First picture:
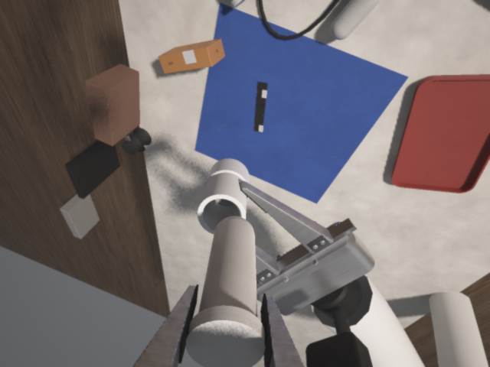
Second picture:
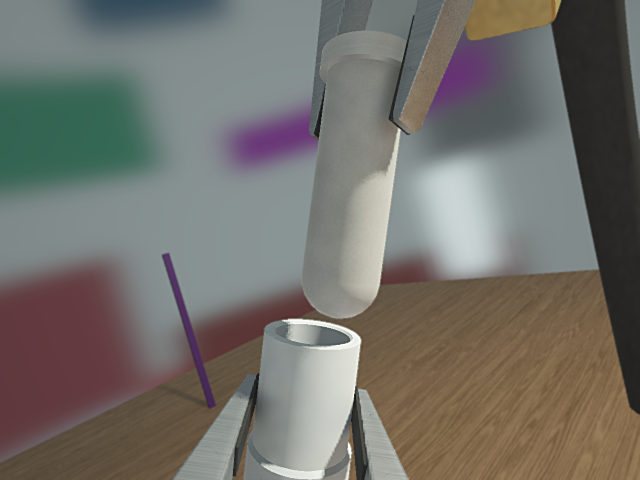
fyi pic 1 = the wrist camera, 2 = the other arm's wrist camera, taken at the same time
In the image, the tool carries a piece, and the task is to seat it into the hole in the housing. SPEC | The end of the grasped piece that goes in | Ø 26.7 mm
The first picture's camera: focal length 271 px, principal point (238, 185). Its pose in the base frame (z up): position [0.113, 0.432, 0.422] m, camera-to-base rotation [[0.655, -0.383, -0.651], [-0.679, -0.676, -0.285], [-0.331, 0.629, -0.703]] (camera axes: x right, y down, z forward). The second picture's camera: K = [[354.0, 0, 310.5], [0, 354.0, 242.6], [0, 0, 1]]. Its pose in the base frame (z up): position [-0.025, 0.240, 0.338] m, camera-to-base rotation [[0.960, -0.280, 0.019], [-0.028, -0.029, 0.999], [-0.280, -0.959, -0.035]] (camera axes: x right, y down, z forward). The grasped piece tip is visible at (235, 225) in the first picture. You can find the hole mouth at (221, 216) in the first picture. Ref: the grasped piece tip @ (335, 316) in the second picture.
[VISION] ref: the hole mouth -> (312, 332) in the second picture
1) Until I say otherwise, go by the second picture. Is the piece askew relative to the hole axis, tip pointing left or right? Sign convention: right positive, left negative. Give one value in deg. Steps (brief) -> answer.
Tip at (335, 316)
50 mm back along its center line: (354, 171)
If it were straight, that would be at (352, 171)
The difference has a component of 1.9 px right
At about 2.95 px/mm, that's 1.9 / 2.95 = 0.6 mm
Its rear end leans asin(0.6 / 50) = 1° that way, so its tip points left
=> -1
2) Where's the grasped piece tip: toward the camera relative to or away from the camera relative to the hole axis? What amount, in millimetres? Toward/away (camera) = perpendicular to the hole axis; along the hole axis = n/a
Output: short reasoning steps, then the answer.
The second picture: tip at (335, 316), hole at (312, 332)
The first picture: tip at (235, 225), hole at (221, 216)
Let g be the gap along the axis, d the offset away from the second picture's camera, and s the offset to the right in the second picture
s ≈ 7.3 mm
In the second picture it looks 6.1 mm out along the axis: 0.96 g + 0.27 d - 0.01 s = 6.1
In the first picture it looks 10.6 mm across the axis (right is positive): -0.75 d + 0.66 s = 10.6
Solving: g = 8.6 mm, d = -7.7 mm
=> Toward, 7.7 mm
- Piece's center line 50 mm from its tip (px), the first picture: (230, 278)
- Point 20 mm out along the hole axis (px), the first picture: (218, 232)
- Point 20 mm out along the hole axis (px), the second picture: (319, 278)
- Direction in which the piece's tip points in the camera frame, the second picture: [-0.13, 0.99, 0.03]
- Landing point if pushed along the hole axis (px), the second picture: (332, 340)
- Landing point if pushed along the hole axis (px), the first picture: (235, 218)
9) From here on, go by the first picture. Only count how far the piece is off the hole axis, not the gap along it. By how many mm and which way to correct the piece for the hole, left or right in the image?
10.7 mm left
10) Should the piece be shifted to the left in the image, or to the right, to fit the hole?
It should be shifted to the left.
